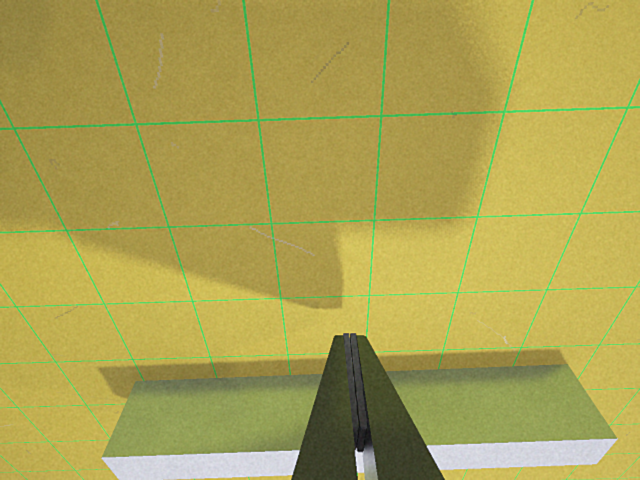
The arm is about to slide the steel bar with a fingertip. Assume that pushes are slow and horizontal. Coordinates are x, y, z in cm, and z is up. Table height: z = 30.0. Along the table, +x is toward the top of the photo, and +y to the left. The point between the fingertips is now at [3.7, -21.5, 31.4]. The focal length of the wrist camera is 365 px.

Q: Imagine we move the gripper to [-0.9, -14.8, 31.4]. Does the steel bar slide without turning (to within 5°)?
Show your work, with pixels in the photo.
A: The push goes from [348, 345] to [153, 433].
In the photo, it goes mostly left.
The center of mass is at [353, 420].
The push's line passes above the center of mass.
Pushing left, above the center of mass, turns it counterclockwise.
Answer: No
